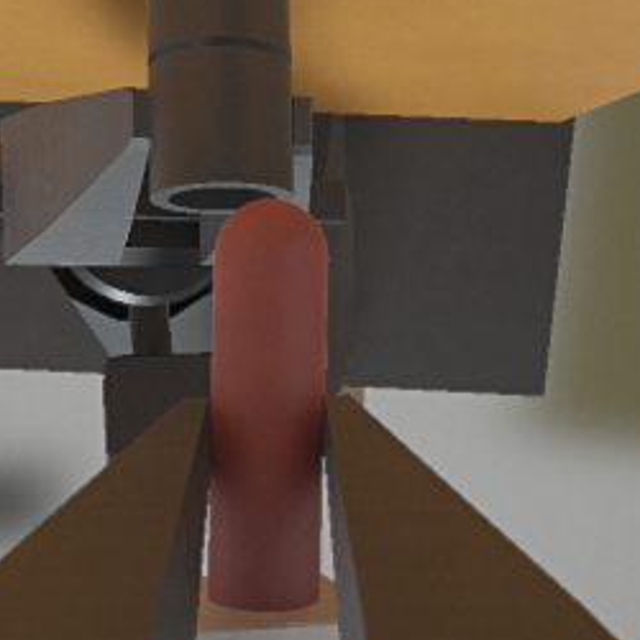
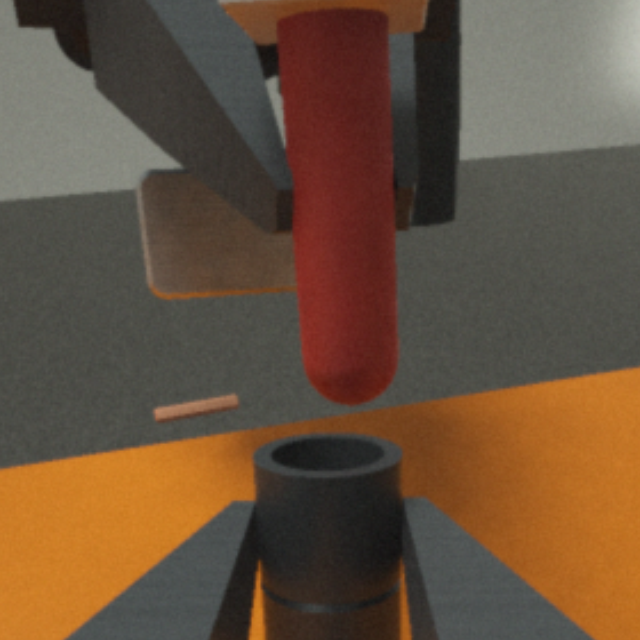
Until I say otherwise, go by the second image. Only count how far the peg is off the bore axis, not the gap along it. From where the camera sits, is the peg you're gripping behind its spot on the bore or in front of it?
Behind

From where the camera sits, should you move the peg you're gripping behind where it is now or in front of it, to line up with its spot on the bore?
In front

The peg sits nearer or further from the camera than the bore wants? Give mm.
Further, 16.7 mm.

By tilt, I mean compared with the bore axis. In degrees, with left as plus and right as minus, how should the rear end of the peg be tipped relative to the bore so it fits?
-2.3°

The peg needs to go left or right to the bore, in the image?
Left
